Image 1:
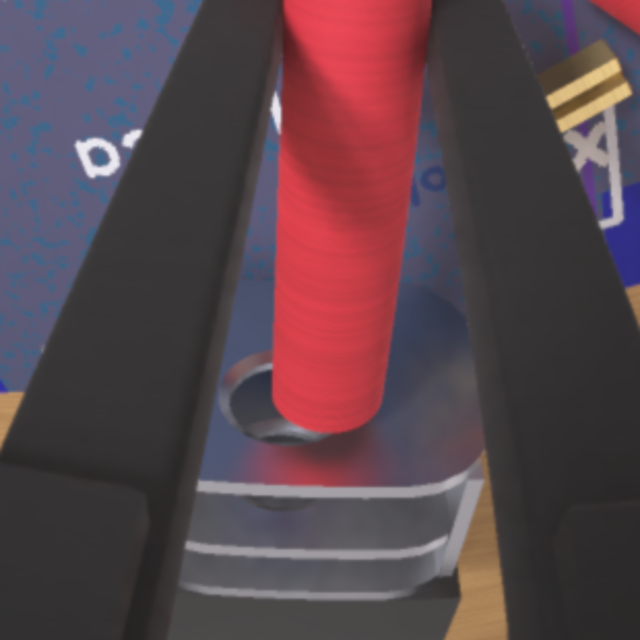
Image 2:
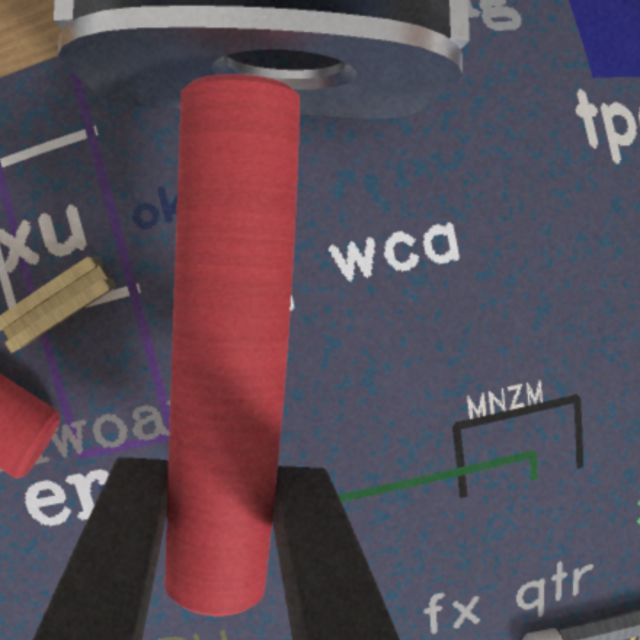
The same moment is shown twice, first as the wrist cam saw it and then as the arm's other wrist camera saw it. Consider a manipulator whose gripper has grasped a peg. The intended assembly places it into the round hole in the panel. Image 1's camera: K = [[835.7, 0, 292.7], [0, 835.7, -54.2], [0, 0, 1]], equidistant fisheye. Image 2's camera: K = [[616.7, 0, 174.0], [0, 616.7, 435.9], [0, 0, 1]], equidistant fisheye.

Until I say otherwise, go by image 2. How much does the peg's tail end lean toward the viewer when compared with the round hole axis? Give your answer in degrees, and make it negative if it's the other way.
0
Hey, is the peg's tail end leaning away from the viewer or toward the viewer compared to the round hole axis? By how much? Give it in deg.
0°
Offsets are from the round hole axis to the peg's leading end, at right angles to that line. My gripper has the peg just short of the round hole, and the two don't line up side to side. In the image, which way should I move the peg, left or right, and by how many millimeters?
Right, 7 mm
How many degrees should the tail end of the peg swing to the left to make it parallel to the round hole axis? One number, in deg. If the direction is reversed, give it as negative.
0
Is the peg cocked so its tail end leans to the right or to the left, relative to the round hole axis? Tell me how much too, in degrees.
0°
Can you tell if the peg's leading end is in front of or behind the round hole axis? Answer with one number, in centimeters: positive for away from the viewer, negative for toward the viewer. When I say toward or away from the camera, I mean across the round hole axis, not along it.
-0.4
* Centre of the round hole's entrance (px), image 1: (285, 395)
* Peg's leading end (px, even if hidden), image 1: (326, 396)
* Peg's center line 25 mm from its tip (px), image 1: (335, 297)
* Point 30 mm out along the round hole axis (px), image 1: (291, 277)
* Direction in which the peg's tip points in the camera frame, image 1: [-0.03, 0.95, 0.30]
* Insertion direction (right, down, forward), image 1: [-0.03, 0.95, 0.30]
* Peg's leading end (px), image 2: (240, 87)
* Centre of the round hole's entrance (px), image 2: (284, 71)
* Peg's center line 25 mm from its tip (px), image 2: (235, 231)
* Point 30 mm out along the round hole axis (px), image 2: (278, 237)
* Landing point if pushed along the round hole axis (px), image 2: (241, 62)
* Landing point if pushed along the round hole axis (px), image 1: (325, 412)
